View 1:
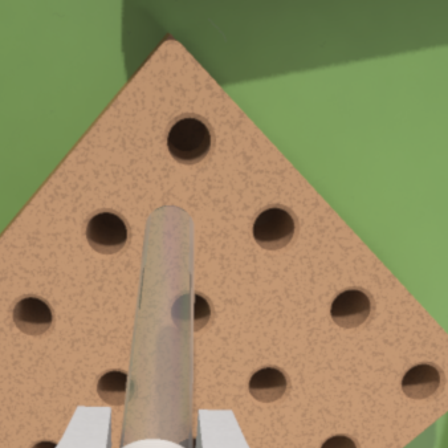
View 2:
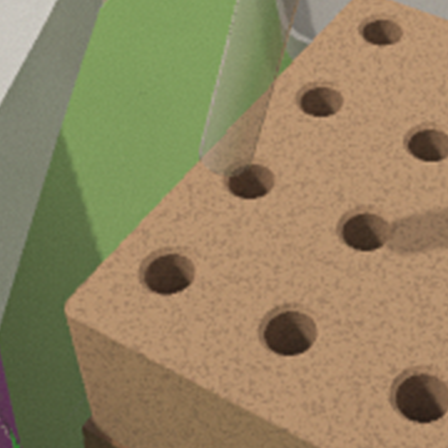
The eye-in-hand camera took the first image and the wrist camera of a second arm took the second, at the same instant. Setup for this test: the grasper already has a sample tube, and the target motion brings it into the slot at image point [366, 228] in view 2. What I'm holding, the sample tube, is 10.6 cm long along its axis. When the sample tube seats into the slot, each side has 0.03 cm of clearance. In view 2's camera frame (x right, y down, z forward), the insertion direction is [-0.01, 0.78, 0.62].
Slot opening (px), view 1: (190, 314)
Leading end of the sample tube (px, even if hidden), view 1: (169, 227)
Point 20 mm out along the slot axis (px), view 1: (192, 332)
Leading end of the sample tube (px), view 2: (225, 158)
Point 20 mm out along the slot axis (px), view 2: (365, 178)
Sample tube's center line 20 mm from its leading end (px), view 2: (241, 98)
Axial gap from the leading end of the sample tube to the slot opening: 4.4 cm
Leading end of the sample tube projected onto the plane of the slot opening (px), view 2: (238, 274)
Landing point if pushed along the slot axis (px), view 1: (169, 201)
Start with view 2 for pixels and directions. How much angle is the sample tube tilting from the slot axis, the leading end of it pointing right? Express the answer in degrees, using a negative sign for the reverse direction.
-15
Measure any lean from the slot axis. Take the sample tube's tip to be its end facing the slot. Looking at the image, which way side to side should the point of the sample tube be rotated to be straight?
Right
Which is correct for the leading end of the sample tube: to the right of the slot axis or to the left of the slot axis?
Left
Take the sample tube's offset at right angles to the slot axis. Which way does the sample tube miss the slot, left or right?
left
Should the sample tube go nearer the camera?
No
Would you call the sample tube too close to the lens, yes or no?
Yes
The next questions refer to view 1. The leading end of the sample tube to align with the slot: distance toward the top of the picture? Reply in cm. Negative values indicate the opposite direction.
-3.6
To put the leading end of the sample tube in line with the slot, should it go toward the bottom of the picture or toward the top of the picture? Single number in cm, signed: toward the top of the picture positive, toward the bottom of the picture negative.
-3.6
